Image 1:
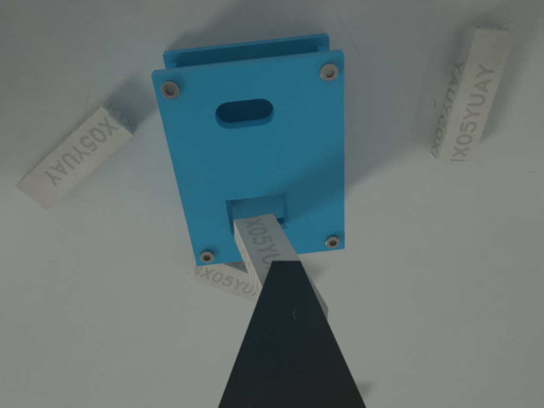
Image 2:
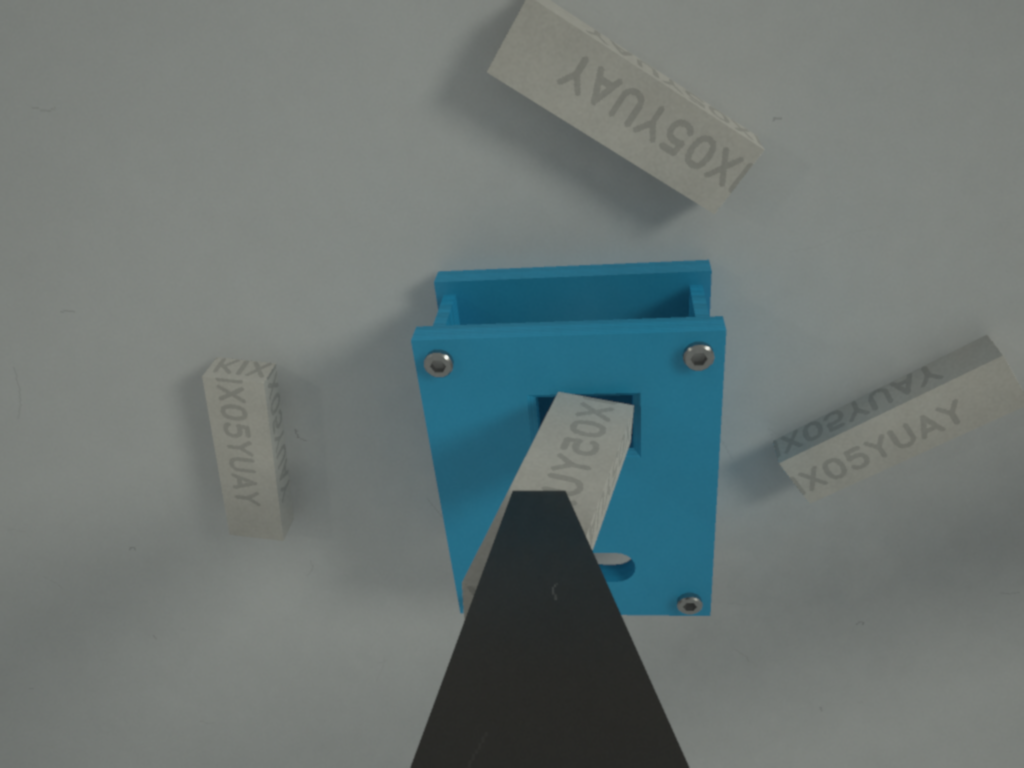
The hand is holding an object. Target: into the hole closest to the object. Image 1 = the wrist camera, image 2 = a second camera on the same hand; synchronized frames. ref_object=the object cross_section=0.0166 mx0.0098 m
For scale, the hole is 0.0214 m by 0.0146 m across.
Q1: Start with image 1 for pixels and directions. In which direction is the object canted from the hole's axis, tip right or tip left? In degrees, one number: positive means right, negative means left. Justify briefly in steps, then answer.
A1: Tip at (253, 226)
20 mm back along its center line: (267, 254)
If it were straight, that would be at (255, 257)
The difference has a component of 12.1 px right
At about 2.65 px/mm, that's 12.1 / 2.65 = 4.6 mm
Its tail end leans asin(4.6 / 20) = 13° that way, so its tip points left
Answer: -13

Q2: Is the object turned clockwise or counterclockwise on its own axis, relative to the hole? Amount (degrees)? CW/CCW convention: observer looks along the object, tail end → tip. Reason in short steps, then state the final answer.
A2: Across its tip, its midline runs from (234, 229) to (272, 223)
Matched to the hole, that would run from (234, 231) to (272, 221)
So it's rolled about 5° clockwise
Answer: Clockwise, 5°

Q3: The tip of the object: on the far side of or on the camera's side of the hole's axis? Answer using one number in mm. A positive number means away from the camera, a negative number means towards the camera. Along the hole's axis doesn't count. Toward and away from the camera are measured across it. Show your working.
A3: Image 1: tip at (253, 226), hole at (257, 214)
Image 2: tip at (594, 416), hole at (585, 427)
Let g be the gap along the axis, d the offset away from image 1's camera, and s the offset to the right in image 1
s ≈ -2.1 mm
In image 1 it looks 4.9 mm out along the axis: 0.55 g + 0.83 d + 0.01 s = 4.9
In image 2 it looks -2.4 mm out along the axis: 0.59 g - 0.81 d + 0.02 s = -2.4
Solving: g = 2.2 mm, d = 4.5 mm
Answer: +4.5
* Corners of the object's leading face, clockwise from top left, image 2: (558, 391), (633, 405), (630, 441), (557, 427)
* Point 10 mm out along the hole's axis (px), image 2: (583, 454)
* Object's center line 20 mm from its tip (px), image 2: (570, 473)
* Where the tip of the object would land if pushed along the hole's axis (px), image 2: (594, 411)
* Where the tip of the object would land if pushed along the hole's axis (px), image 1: (253, 223)
